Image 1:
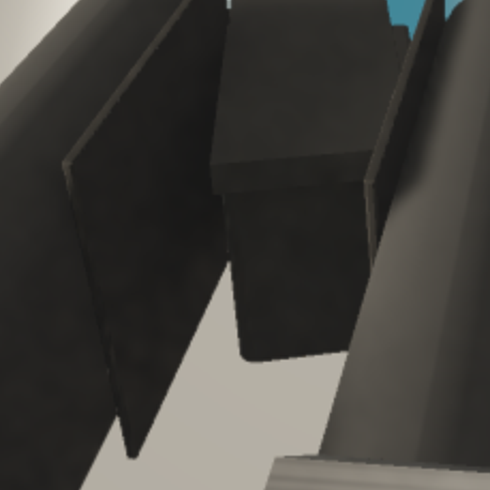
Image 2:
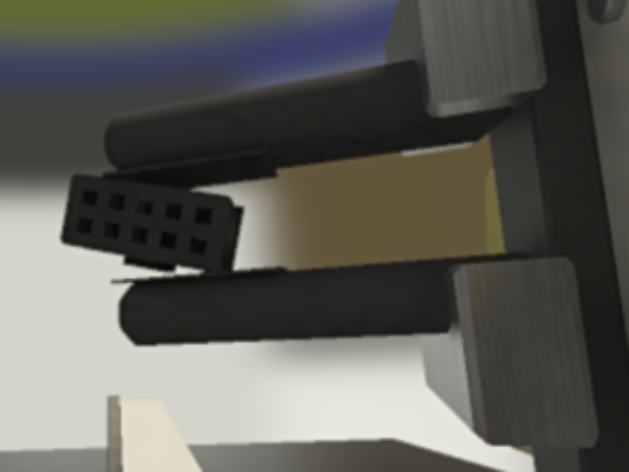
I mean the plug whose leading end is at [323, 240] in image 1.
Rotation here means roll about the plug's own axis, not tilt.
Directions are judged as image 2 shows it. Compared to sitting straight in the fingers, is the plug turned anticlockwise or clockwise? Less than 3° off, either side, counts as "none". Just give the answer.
clockwise
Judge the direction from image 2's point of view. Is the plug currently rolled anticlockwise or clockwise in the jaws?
clockwise
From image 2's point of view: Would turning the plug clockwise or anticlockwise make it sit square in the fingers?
anticlockwise
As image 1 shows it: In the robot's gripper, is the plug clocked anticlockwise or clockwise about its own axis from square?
anticlockwise
